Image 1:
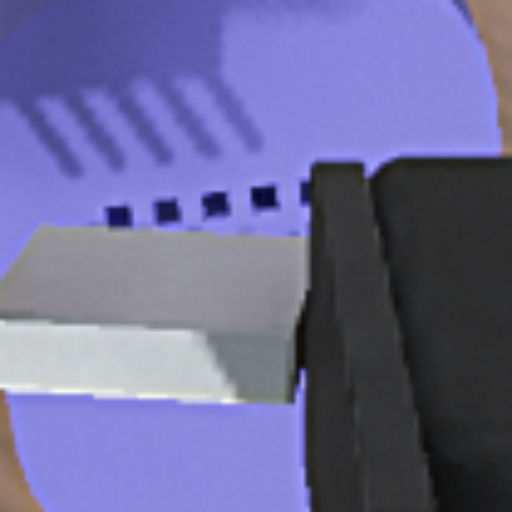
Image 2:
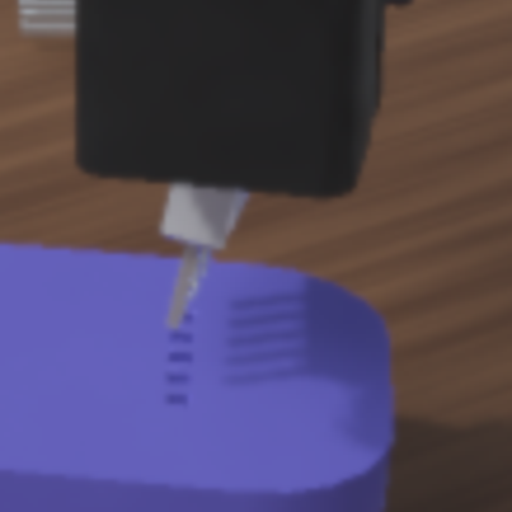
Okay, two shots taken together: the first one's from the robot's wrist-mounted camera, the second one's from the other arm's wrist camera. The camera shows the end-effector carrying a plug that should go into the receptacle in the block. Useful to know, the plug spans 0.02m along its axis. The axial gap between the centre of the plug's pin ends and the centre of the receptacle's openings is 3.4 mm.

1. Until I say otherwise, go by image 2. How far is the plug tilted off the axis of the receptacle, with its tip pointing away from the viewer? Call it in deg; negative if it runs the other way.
-8
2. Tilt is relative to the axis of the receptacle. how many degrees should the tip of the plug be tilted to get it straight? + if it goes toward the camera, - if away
-8°
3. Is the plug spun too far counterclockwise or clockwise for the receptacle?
Clockwise
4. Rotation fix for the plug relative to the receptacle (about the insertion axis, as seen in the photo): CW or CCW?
CCW
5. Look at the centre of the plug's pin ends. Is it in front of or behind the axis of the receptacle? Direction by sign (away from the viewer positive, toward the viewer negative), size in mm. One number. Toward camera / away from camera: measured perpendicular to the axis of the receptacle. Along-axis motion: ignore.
+1.0
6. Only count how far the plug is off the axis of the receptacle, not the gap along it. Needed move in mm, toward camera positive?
1.0 mm
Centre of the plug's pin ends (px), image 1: (196, 233)
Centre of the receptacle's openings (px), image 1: (215, 205)
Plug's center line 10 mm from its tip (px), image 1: (167, 291)
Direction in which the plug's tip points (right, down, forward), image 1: [0.17, -0.31, 0.93]
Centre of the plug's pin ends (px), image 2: (187, 298)
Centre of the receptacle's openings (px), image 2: (181, 355)
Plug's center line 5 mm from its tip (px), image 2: (206, 220)
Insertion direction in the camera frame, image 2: [-0.01, 0.90, 0.44]
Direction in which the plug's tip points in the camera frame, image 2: [-0.18, 0.92, 0.34]
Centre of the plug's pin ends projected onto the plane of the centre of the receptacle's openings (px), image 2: (183, 347)
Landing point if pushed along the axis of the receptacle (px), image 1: (195, 207)
